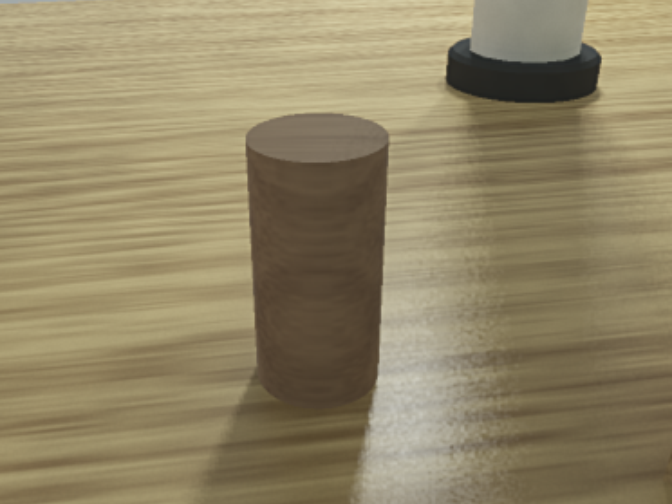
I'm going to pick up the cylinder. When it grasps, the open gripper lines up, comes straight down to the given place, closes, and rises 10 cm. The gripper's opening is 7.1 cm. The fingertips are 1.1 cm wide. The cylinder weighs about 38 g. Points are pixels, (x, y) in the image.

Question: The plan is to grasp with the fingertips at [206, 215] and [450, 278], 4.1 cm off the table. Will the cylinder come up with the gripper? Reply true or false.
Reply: true
